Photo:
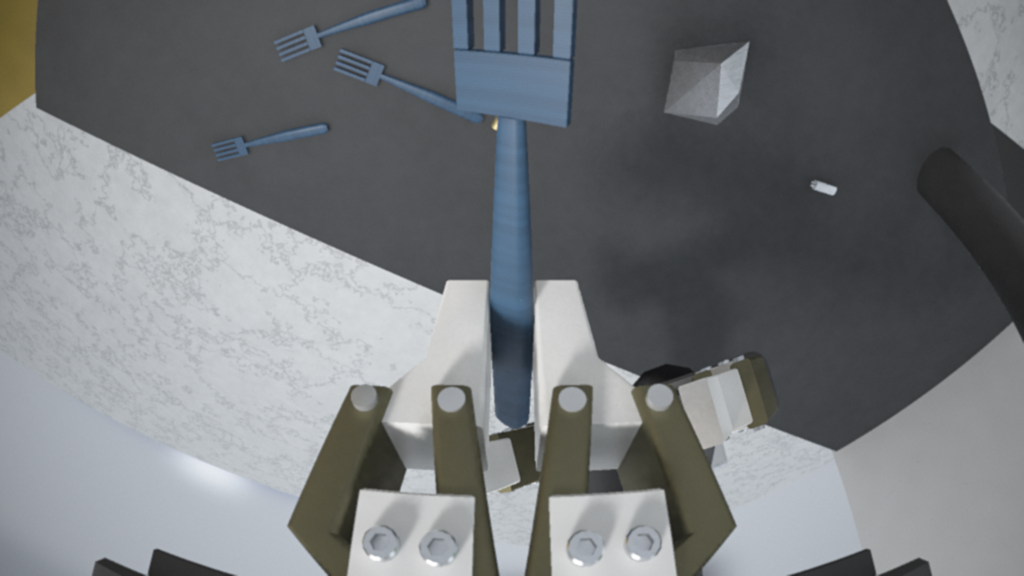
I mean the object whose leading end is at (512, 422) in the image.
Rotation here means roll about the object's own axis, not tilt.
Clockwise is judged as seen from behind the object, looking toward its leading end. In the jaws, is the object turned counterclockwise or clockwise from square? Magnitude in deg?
Clockwise, 26°
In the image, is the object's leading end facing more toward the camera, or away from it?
Away
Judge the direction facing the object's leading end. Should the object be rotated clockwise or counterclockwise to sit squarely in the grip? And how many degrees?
Clockwise, 26°
